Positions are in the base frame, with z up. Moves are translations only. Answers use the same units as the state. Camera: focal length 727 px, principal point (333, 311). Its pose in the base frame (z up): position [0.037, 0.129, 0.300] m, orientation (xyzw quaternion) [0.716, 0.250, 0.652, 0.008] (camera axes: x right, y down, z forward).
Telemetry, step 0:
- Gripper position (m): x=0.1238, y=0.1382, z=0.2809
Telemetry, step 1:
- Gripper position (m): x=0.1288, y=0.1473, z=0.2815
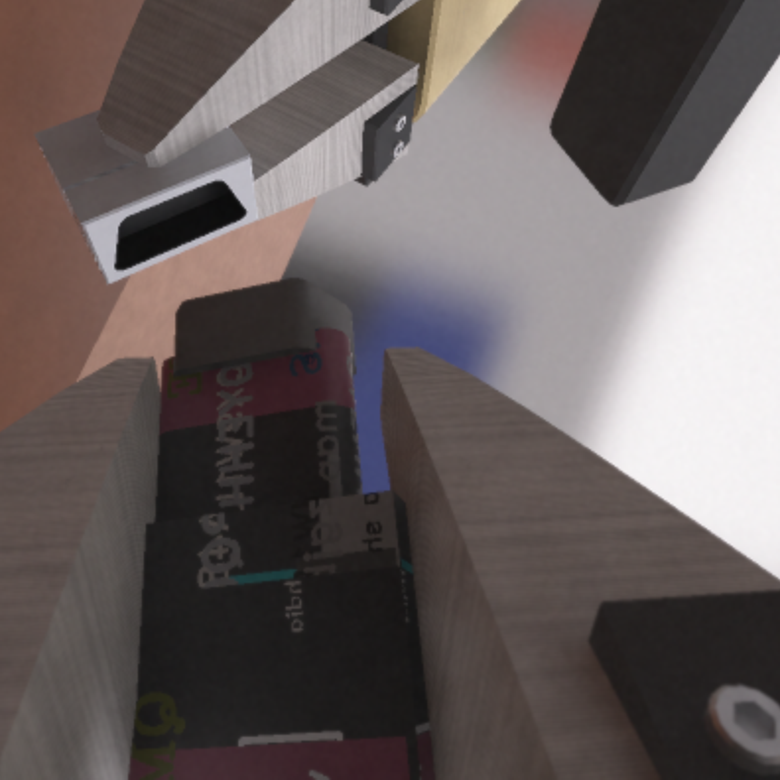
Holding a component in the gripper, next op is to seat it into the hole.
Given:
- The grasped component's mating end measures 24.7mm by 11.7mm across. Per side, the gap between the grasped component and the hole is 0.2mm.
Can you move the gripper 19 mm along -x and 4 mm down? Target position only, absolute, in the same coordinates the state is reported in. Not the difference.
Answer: x=0.1098, y=0.1473, z=0.2775
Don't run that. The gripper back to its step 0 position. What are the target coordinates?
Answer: x=0.1238, y=0.1382, z=0.2809
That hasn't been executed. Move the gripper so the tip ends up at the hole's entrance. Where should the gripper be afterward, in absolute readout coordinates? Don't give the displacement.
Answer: x=0.1467, y=0.1622, z=0.2582
